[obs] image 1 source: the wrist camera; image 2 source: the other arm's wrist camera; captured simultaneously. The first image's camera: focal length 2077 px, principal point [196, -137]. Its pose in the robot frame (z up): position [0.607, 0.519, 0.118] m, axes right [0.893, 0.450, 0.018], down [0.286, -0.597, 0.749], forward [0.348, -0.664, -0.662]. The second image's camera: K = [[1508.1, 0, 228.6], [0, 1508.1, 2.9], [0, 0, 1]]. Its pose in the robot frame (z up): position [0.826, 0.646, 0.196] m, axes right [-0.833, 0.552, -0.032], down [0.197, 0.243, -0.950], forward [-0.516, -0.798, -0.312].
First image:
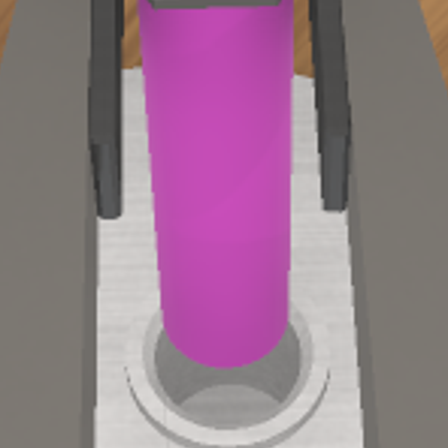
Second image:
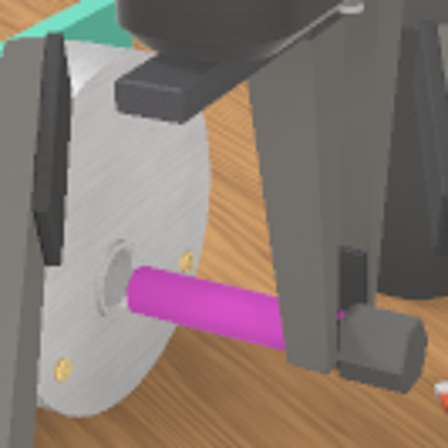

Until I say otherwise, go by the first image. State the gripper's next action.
Move the held peg 0.13 cm nearer to the camera. Then slide it straight in.
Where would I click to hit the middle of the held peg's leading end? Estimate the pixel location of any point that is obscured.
[225, 313]
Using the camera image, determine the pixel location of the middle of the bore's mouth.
[227, 350]
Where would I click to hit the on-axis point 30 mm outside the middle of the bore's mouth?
[222, 157]
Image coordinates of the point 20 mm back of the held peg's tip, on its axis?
[221, 185]
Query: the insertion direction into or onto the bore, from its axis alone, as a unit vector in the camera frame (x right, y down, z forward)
[0.03, 0.66, 0.75]
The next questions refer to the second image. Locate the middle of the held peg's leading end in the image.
[137, 288]
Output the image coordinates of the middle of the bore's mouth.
[121, 279]
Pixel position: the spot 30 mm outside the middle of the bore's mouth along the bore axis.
[239, 308]
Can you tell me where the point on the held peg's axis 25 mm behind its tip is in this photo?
[236, 312]
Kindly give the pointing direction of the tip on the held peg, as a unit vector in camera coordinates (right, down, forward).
[-0.88, -0.12, 0.46]
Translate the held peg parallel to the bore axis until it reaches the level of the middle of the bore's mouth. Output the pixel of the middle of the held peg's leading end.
[121, 284]
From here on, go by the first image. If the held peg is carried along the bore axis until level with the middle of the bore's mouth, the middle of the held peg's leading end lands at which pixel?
[226, 337]
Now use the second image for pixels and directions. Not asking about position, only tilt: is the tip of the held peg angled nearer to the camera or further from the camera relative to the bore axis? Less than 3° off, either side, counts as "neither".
neither
